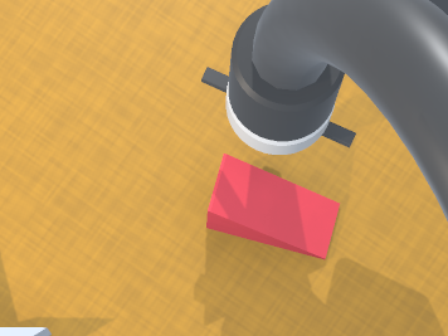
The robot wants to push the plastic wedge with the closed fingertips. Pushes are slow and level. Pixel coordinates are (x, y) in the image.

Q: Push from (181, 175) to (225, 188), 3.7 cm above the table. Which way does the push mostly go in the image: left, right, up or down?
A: right

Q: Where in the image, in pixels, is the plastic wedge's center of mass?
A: (257, 205)

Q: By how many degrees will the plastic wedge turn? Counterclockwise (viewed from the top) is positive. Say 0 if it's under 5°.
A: 0
